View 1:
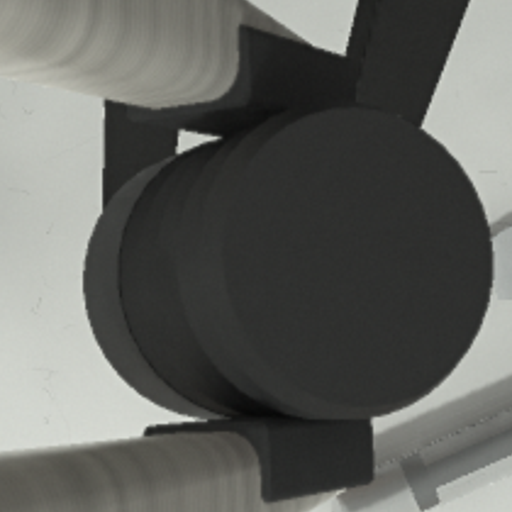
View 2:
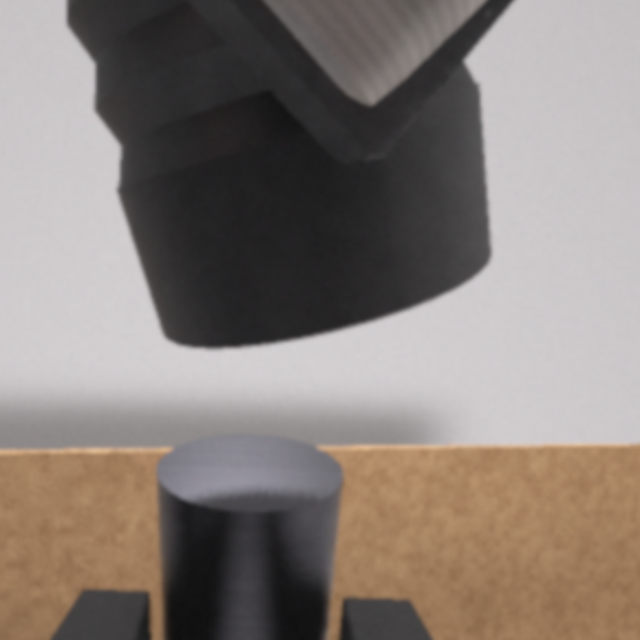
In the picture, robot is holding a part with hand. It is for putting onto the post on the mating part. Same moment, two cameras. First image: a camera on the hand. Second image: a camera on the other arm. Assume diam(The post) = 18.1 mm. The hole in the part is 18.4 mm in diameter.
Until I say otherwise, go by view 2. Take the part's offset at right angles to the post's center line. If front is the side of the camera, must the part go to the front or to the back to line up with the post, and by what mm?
To the front, 1.1 mm.
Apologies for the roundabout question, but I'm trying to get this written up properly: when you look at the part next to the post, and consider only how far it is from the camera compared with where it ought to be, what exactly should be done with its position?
Move it closer to the camera
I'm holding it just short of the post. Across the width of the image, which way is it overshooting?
To the right.
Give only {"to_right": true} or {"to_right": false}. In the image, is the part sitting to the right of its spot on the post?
{"to_right": true}
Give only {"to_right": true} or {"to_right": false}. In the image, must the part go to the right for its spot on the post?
{"to_right": false}
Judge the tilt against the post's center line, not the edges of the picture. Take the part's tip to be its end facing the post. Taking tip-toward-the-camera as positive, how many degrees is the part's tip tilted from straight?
-4 degrees
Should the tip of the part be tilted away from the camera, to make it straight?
No
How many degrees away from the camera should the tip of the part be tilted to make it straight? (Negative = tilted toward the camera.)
-4°
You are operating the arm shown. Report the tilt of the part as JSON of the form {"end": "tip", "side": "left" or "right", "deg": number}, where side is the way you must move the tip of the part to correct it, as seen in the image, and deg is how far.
{"end": "tip", "side": "left", "deg": 16}
